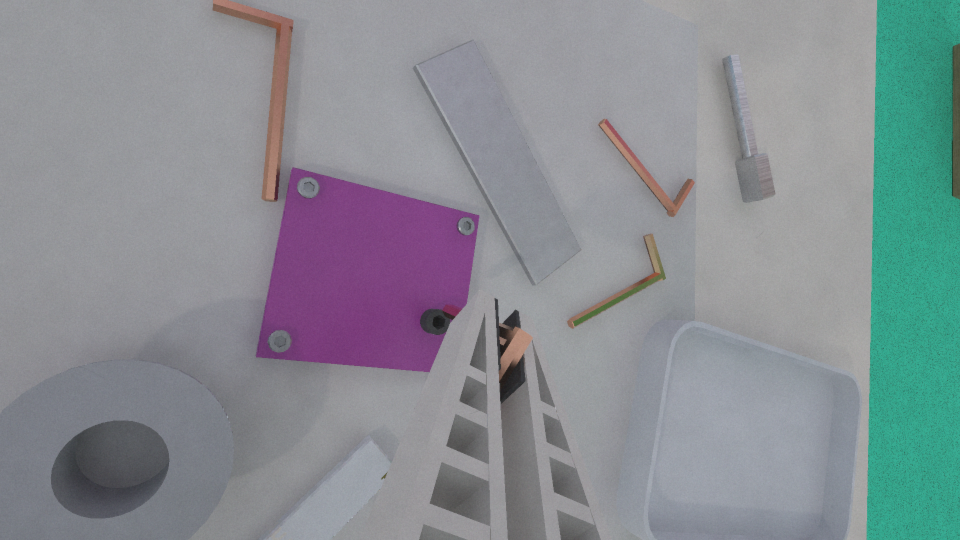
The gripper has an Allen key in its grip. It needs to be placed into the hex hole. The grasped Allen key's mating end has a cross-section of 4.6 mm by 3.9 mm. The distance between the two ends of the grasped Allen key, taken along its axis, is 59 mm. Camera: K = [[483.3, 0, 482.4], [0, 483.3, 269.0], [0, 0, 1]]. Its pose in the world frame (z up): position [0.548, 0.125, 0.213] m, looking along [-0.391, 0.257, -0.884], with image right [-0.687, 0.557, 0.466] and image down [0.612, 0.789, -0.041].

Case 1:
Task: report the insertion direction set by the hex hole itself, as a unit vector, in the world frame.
[0.00, 0.00, -1.00]

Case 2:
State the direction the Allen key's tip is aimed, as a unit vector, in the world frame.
[-0.16, 0.03, -0.99]

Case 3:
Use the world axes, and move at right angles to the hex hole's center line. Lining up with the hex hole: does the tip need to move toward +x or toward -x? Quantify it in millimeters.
+x, 2.9 mm

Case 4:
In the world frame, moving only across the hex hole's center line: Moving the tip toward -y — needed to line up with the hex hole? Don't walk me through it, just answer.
no

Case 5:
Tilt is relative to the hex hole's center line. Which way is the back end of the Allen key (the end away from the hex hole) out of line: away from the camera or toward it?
Toward it

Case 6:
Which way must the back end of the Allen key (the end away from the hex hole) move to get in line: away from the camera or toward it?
Away from the camera

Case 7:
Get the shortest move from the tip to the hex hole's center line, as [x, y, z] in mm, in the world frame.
[2.9, 3.0, 0.0]

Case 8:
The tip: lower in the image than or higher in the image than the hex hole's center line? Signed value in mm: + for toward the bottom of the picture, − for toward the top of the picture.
-4.2

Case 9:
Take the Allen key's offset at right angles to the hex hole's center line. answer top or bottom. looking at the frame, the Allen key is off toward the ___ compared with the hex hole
top

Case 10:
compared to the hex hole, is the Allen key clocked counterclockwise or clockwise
clockwise

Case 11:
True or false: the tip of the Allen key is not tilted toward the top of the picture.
False

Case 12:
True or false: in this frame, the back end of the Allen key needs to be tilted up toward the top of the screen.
True

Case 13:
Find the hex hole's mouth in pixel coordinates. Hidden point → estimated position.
(438, 322)

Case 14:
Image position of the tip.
(448, 310)

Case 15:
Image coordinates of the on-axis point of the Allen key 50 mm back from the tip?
(506, 335)

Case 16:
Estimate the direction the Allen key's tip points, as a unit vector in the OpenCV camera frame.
[-0.33, -0.04, 0.94]

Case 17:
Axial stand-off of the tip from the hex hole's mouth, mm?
7.1 mm

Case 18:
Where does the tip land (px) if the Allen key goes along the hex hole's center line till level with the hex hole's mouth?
(440, 309)

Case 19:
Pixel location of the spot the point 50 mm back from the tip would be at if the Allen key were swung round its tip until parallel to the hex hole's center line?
(534, 317)
